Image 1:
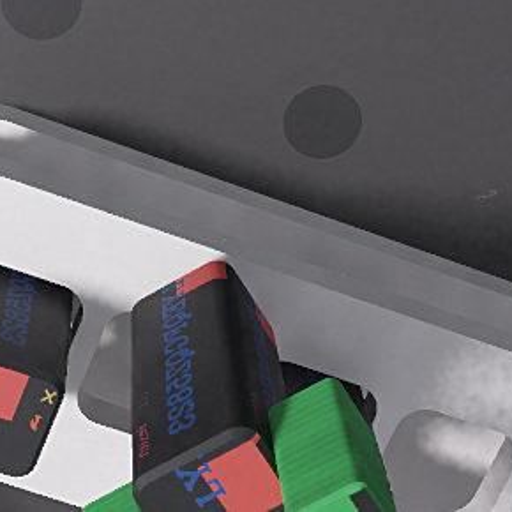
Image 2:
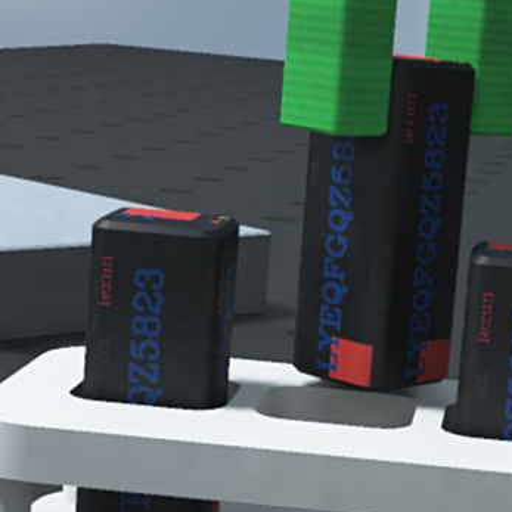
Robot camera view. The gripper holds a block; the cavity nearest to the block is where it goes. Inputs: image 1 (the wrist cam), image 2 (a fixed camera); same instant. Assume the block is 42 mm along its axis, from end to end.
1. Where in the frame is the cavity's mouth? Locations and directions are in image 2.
(338, 406)
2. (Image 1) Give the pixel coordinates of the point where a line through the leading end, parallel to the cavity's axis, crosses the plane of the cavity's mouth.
(202, 316)
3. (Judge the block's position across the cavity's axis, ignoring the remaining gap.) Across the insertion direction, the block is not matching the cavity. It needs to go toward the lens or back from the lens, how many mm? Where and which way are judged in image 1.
Back from the lens, 10 mm.
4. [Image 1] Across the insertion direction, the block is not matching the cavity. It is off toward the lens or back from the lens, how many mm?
Toward the lens, 10 mm.
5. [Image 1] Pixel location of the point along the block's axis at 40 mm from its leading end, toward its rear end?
(221, 498)
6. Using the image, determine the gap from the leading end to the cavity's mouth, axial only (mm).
2 mm
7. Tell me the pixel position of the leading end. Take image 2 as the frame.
(369, 376)
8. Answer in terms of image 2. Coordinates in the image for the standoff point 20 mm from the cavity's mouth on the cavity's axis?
(351, 248)
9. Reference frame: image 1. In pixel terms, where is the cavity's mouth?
(154, 380)
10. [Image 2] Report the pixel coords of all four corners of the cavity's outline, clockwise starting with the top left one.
(272, 383), (420, 397), (409, 432), (249, 416)
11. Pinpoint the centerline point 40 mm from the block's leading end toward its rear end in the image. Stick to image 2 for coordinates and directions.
(395, 71)
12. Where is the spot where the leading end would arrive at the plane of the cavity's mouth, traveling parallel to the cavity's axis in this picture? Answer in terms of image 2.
(368, 388)
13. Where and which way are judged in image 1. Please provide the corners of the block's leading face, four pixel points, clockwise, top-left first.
(132, 307), (221, 258), (272, 337), (184, 384)
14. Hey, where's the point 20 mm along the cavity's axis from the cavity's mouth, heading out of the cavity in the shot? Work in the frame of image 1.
(156, 462)
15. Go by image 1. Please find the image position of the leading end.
(202, 322)
